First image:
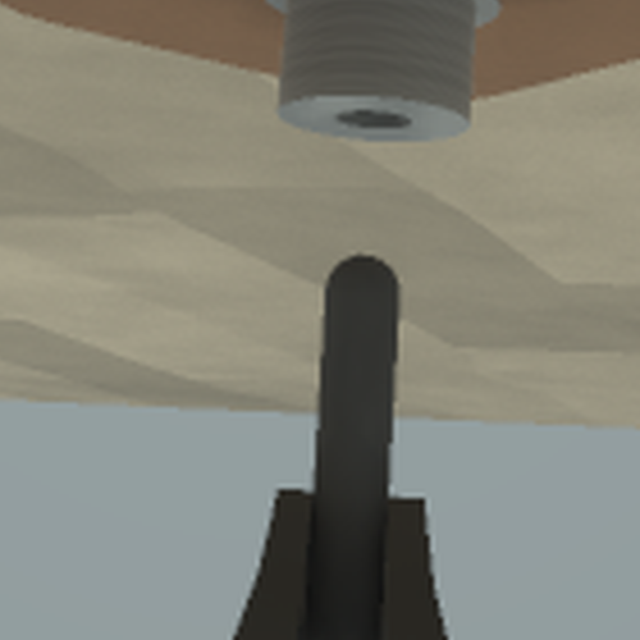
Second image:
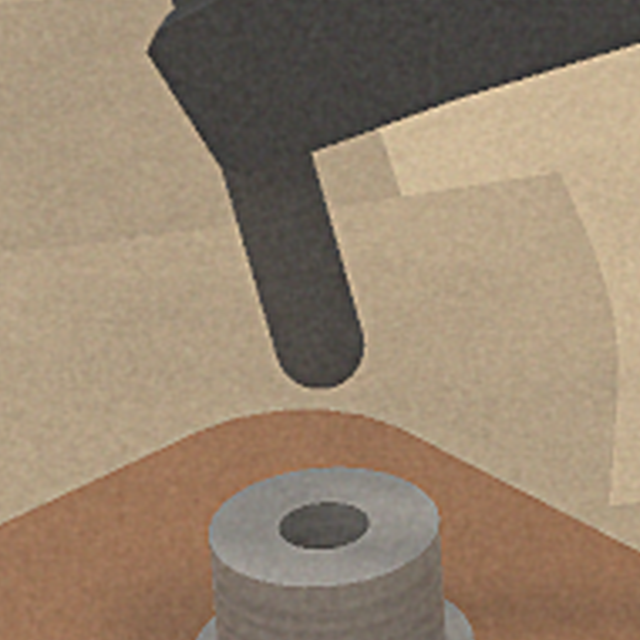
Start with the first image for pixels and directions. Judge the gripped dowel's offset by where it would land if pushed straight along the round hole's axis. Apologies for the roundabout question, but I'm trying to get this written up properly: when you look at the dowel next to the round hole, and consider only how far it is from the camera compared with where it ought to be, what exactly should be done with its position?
Move it farther from the camera
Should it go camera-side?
No.
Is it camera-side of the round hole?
Yes.
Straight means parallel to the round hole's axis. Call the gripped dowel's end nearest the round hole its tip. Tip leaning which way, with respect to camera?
Toward the camera.
